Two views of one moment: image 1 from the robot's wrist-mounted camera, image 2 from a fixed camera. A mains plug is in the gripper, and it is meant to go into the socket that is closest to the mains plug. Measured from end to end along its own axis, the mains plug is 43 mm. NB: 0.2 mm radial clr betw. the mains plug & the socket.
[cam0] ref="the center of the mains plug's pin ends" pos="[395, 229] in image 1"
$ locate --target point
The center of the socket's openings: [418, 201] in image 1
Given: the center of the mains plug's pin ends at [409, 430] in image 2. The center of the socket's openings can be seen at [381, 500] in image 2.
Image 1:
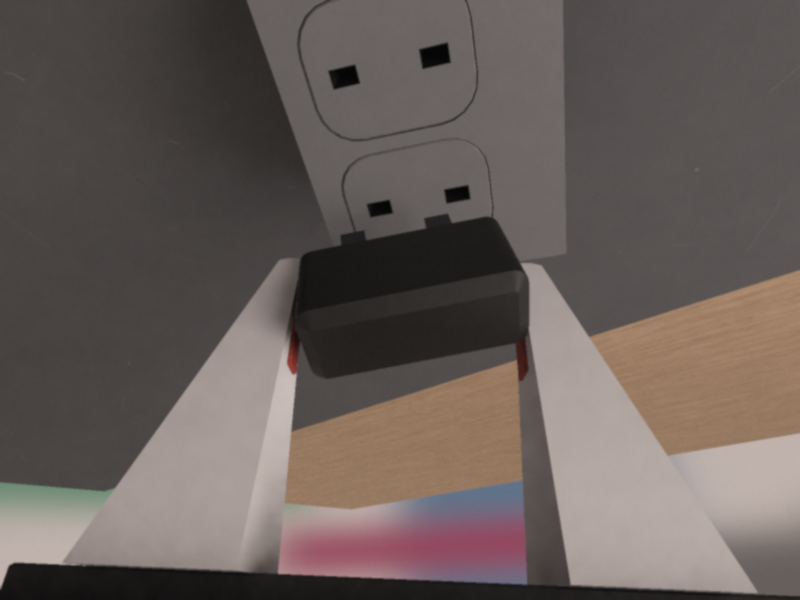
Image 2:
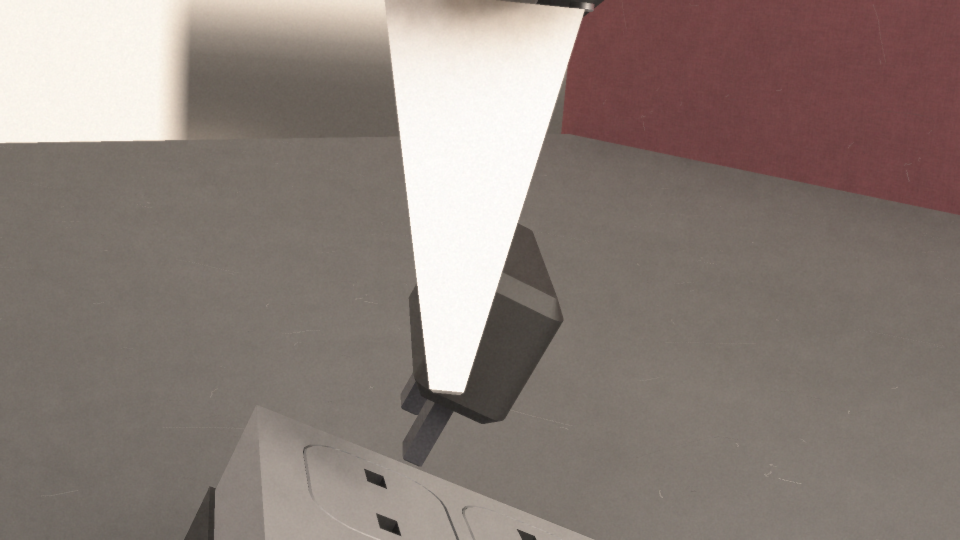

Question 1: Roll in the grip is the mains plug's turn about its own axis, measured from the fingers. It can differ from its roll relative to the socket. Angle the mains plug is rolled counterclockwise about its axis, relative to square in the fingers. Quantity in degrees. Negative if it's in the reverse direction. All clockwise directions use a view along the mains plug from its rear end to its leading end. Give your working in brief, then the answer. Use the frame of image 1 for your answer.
Across its leading end, its midline runs from [342, 240] to [448, 219]
Square in the fingers, that would run from [340, 232] to [448, 227]
So it's rolled about 10° counterclockwise
Answer: 10
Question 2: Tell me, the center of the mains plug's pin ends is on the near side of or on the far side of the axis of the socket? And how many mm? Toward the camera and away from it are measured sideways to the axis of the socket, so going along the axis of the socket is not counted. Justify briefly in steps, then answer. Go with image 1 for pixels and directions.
Image 1: leading end at [395, 229], socket at [418, 201]
Image 2: leading end at [409, 430], socket at [381, 500]
Let g be the gap along the axis, d the offset away from image 1's camera, and s the offset to the right in image 1
s ≈ -5.9 mm
In image 1 it looks 7.1 mm out along the axis: 0.48 g + 0.88 d + 0.04 s = 7.1
In image 2 it looks 14.7 mm out along the axis: 0.95 g - 0.02 d - 0.32 s = 14.7
Solving: g = 13.5 mm, d = 1.0 mm
Answer: far side, 1.0 mm
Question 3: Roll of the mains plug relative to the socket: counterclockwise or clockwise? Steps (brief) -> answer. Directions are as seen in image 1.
Across its leading end, its midline runs from [342, 240] to [448, 219]
Matched to the socket, that would run from [342, 242] to [448, 216]
So it's rolled about 3° clockwise
Answer: clockwise
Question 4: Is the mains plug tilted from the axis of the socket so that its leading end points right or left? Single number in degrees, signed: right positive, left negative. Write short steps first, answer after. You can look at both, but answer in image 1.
Leading end at [395, 229]
30 mm back along its center line: [409, 297]
If it were straight, that would be at [390, 303]
The difference has a component of 18.8 px right
At about 4.62 px/mm, that's 18.8 / 4.62 = 4.1 mm
Its rear end leans asin(4.1 / 30) = 8° that way, so its leading end points left
Answer: -8
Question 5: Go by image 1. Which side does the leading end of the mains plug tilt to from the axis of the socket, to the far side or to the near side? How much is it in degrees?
far side, 3 degrees
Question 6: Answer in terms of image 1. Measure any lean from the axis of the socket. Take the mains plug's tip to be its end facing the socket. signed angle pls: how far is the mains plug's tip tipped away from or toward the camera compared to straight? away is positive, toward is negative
+3°
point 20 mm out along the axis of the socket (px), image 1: [418, 240]
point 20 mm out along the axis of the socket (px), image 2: [426, 411]
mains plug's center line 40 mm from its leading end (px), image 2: [506, 261]
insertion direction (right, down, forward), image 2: [-0.44, 0.89, 0.13]
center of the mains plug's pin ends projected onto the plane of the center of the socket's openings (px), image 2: [379, 489]
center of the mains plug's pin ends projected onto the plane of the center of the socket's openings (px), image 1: [396, 204]
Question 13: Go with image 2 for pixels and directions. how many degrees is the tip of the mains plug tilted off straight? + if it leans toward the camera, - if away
-8°
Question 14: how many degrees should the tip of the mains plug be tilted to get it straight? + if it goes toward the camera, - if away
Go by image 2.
+8°
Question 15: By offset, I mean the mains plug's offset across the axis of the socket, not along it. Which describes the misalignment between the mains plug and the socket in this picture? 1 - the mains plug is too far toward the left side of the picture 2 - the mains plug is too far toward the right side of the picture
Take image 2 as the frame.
1
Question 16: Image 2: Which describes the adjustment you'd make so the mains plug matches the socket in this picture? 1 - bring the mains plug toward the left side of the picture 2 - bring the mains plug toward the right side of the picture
2
